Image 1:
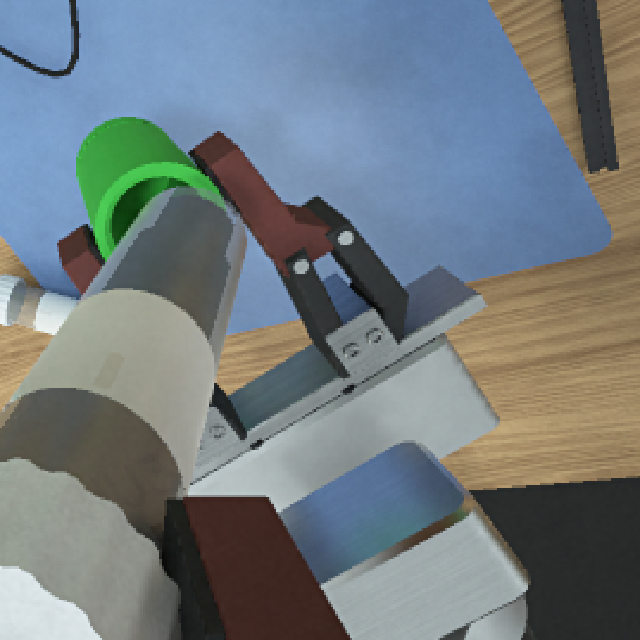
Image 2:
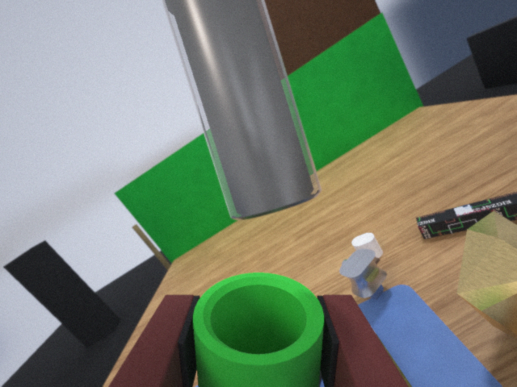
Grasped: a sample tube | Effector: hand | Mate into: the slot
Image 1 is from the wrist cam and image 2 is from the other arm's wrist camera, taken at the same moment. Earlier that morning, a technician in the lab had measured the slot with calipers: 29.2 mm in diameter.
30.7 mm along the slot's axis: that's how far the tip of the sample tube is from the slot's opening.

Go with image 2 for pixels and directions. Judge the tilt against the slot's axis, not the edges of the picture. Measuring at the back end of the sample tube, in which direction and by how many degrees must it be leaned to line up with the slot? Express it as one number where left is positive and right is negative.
-18°
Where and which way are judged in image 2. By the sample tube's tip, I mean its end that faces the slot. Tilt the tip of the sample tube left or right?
Left
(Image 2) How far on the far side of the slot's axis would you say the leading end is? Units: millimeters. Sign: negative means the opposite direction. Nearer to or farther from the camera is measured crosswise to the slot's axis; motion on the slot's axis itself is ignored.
5.5
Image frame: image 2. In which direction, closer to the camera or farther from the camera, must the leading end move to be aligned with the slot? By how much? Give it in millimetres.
Closer, 5.5 mm
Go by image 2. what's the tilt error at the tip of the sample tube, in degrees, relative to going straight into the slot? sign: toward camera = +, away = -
+12°
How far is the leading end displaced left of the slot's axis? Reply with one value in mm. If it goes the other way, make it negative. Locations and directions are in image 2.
-5.1
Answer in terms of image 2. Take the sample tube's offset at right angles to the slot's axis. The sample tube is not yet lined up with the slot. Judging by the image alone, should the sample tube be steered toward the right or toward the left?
Toward the left
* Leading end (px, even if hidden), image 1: [190, 237]
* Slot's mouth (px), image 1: [160, 225]
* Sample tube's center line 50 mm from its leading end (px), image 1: [151, 323]
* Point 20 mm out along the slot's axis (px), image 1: [175, 250]
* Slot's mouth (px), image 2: [258, 307]
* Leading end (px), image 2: [276, 206]
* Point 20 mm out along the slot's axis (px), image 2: [258, 247]
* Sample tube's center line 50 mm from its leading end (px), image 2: [225, 41]
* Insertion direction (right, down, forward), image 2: [0.00, 0.97, 0.25]
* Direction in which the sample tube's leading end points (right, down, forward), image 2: [0.30, 0.95, 0.03]
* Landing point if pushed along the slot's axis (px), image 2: [274, 296]
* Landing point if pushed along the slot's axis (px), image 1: [166, 201]
